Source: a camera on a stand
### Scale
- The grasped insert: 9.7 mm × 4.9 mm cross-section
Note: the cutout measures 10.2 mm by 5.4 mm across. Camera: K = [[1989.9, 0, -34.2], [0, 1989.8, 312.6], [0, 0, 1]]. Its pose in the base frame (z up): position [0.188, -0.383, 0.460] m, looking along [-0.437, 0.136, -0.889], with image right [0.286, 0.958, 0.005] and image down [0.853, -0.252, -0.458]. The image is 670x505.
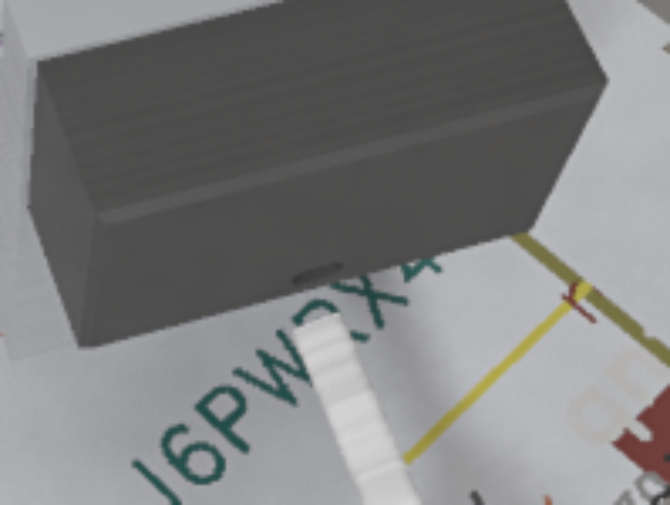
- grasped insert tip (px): (316, 324)
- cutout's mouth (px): (317, 273)
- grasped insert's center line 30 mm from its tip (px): (377, 466)
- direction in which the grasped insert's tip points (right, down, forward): [-0.29, -0.85, 0.43]
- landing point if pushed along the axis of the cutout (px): (299, 282)

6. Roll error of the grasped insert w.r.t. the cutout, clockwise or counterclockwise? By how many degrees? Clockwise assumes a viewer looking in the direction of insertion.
Can't tell exactly from this view: somewhere between 3 deg clockwise and 27 deg counterclockwise. I'd look again from closer, or from another side.

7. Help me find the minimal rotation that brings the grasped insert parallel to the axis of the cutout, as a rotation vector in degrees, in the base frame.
[0, 0, 0]

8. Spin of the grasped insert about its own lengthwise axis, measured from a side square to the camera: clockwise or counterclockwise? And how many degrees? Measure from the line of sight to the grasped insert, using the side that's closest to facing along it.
Hard to tell from this view: probably between 21 deg clockwise and 9 deg counterclockwise. I'd look again from closer, or from another side.

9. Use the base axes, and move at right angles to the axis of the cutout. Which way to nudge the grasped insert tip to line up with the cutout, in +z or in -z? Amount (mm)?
+z, 1.7 mm

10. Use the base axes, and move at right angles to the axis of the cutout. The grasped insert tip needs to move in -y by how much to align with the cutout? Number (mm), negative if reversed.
-3.4

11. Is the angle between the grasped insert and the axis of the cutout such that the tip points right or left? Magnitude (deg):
0 deg

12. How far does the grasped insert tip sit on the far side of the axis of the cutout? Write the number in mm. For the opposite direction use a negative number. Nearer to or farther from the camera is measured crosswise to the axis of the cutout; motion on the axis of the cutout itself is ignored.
0.5

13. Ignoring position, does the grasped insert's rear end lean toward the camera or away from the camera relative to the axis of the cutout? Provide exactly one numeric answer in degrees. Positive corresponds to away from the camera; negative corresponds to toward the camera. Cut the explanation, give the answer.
0

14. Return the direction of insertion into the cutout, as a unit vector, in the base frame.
[-1.00, 0.00, 0.00]
